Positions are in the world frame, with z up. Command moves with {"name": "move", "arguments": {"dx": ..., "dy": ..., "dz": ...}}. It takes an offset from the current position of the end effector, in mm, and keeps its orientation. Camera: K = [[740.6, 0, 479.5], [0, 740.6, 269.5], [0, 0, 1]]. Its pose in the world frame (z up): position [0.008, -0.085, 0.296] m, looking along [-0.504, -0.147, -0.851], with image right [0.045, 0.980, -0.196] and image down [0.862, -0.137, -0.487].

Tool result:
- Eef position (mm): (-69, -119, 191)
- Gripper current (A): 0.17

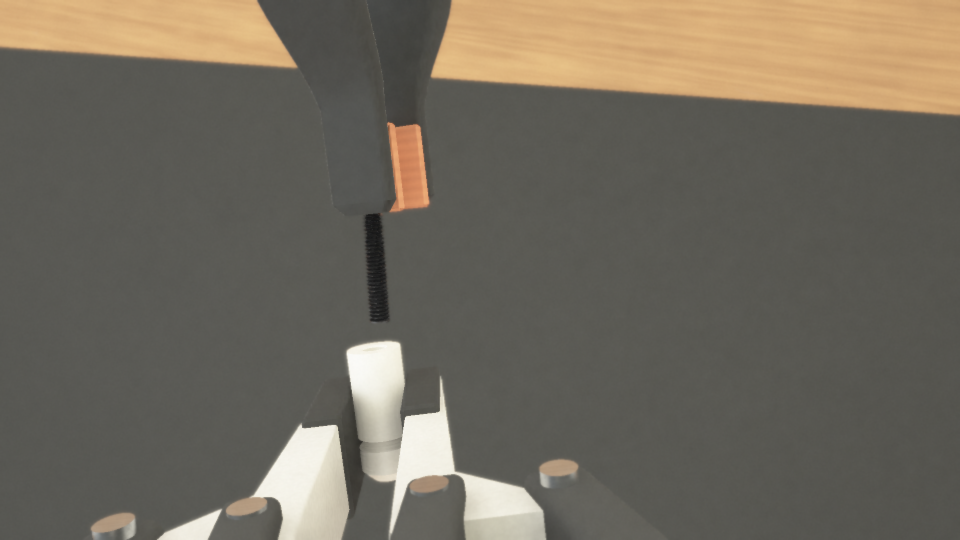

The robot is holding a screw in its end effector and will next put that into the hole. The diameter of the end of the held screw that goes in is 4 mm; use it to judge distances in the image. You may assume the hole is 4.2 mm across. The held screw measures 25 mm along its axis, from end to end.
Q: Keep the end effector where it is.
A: {"name": "move", "arguments": {"dx": 0, "dy": 0, "dz": 0}}
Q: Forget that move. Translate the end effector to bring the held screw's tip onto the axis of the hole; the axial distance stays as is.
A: {"name": "move", "arguments": {"dx": 2, "dy": -1, "dz": 3}}
